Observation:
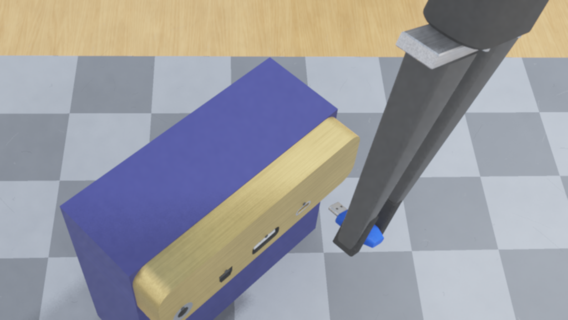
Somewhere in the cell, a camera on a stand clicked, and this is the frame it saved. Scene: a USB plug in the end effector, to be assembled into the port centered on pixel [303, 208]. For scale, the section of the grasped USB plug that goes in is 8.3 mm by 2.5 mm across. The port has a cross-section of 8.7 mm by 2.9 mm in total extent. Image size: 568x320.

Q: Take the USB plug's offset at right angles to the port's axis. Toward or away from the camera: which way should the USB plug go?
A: Away from the camera
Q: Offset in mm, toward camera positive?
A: 8.2 mm
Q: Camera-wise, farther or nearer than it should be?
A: Nearer
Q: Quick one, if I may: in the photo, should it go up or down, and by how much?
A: Down, 10.5 mm
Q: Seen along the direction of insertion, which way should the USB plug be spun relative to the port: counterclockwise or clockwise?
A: It should be spun counterclockwise.
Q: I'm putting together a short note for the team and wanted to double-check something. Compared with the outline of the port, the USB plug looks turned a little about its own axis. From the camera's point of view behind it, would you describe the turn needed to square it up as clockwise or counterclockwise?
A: Counterclockwise
